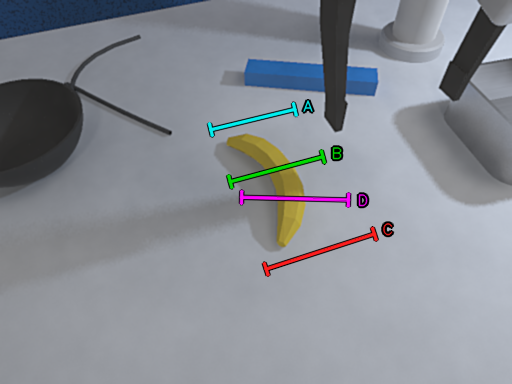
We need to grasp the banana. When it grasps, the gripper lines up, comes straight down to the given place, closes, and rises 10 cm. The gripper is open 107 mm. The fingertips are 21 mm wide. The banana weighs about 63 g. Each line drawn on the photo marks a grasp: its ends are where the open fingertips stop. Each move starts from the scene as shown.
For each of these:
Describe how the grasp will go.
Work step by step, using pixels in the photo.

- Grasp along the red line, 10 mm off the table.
Open fingertips: (266, 269) and (374, 233)
Way in: clear.
Between the pads: nothing. They close 13 mm to the side of it.
Answer: The fingers miss it, and close on air.

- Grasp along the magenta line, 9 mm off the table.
Open fingertips: (241, 197) and (348, 199)
Way in: clear.
The fingers overlap it by 16 mm from their tips.
Width at the pads: 30 mm
Once gripped, the pads press on it head-on.
Weight: about 63 g
Center of mass: (275, 175), 35 mm horizontally from the middle of where it's gripped
The pads can hold that.
Answer: It's held firmly, and lifts cleanly.

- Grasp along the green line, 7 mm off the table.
Open fingertips: (230, 181) and (322, 156)
Way in: clear.
The fingers overlap it by 18 mm from their tips.
Width at the pads: 32 mm
Once gripped, the pads press on it about 5° from head-on.
Weight: about 63 g
Center of mass: (275, 175), 14 mm horizontally from the middle of where it's gripped
The pads can hold that.
Answer: It's held firmly, and lifts cleanly.
